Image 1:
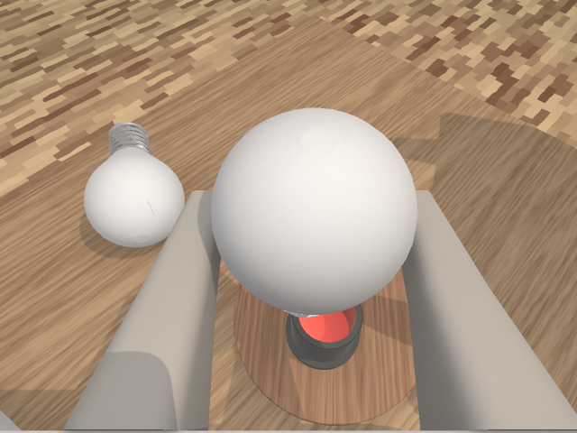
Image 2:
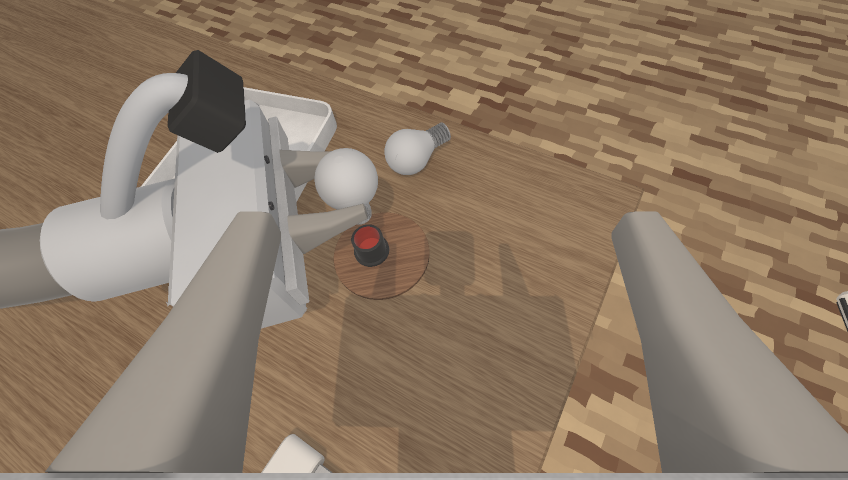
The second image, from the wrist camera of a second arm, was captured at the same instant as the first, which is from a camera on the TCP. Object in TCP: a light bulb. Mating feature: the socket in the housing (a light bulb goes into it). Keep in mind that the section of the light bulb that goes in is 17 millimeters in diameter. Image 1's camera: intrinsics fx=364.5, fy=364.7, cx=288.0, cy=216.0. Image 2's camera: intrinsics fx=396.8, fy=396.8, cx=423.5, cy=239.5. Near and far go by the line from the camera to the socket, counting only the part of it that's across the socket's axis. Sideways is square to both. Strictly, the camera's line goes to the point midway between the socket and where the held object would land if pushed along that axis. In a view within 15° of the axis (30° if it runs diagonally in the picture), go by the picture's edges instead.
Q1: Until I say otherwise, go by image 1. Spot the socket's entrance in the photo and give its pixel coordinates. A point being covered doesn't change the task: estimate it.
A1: (327, 312)
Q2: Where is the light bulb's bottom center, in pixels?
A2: (304, 289)
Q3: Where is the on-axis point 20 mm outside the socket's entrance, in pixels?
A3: (333, 288)
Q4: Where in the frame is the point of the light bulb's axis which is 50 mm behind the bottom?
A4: (316, 173)
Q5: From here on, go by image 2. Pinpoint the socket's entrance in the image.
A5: (366, 237)
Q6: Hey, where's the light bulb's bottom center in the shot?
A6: (360, 214)
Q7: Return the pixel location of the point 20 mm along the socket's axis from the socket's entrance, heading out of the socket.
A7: (361, 223)
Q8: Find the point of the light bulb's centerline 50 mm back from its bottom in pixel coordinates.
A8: (342, 168)
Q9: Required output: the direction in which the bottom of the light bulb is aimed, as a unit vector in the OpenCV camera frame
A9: [0.07, 0.49, 0.87]
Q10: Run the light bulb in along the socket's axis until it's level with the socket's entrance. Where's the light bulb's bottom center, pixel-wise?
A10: (365, 228)
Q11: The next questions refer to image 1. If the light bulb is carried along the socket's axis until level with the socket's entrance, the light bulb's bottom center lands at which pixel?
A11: (302, 311)
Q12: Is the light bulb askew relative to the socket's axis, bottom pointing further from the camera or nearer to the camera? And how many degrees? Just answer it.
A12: 0°
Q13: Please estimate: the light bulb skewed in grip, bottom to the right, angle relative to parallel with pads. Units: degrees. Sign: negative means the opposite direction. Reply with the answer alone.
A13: 0
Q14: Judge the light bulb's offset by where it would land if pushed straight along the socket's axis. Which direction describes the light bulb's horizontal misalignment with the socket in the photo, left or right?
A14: Left
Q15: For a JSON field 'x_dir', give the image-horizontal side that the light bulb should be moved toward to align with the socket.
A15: right
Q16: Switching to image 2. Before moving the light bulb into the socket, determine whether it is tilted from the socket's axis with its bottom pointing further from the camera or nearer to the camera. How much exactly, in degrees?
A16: 0°
